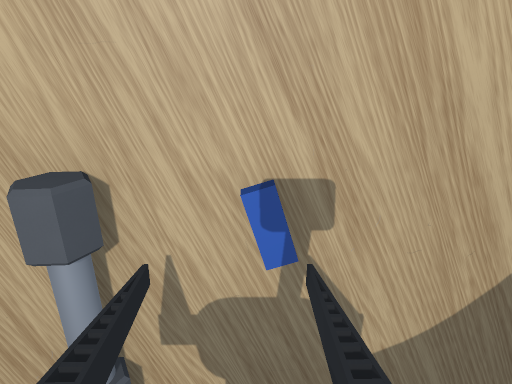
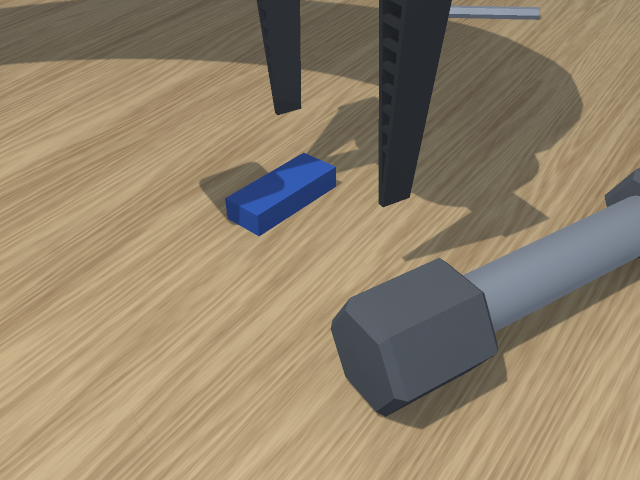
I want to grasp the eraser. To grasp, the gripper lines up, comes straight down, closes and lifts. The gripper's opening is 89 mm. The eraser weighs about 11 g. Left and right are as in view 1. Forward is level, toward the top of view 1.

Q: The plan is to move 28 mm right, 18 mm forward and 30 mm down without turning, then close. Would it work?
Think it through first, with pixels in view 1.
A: Open fingertips: [204, 222] and [343, 223]
Their height above the table: 7 mm
Way in: clear.
The fingers overlap it by 5 mm from their tips.
Width at the pads: 25 mm
Once gripped, the pads press on it head-on.
Weight: about 11 g
Center of mass: [269, 225], 2 mm horizontally from the middle of where it's gripped
The pads can hold that.
Answer: Yes.

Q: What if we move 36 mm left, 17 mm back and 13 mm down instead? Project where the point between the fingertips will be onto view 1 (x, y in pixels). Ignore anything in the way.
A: [171, 287]

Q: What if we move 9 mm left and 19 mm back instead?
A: [213, 302]

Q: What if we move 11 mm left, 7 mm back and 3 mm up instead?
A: [209, 288]

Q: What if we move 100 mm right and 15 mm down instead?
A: [392, 258]

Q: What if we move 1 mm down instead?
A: [228, 273]

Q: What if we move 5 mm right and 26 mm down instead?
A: [238, 251]
